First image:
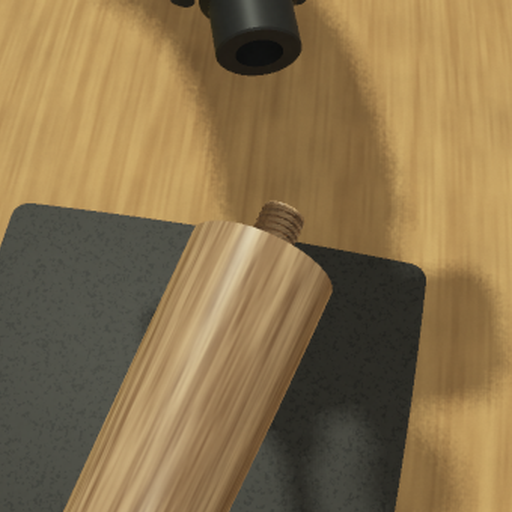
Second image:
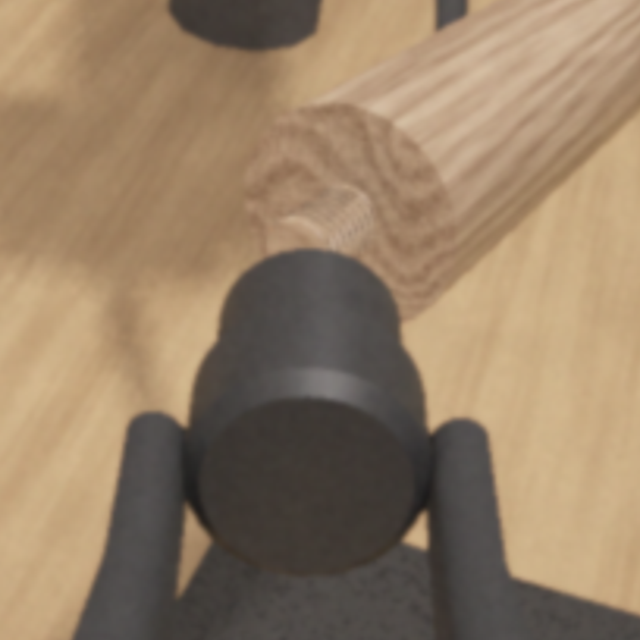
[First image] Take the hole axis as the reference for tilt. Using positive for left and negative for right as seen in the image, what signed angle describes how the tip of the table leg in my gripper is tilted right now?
-29.3°
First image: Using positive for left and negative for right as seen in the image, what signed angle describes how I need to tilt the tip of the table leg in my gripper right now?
29.3°
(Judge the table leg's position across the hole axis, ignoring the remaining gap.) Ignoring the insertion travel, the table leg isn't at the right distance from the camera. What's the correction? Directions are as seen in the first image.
Bring it closer to the camera.
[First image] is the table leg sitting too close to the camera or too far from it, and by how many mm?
too far from the camera, 8 mm
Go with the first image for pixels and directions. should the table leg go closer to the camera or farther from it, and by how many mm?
closer to the camera, 8 mm
